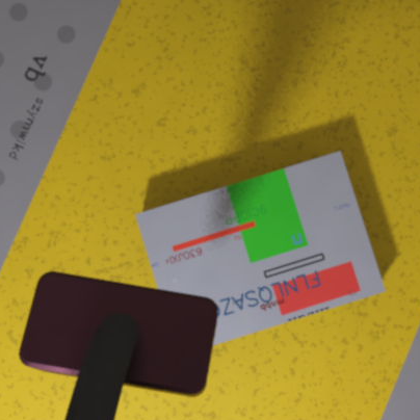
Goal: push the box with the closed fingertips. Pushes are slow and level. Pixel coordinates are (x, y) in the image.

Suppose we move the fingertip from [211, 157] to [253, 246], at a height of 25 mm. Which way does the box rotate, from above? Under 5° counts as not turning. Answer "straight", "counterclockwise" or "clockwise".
straight
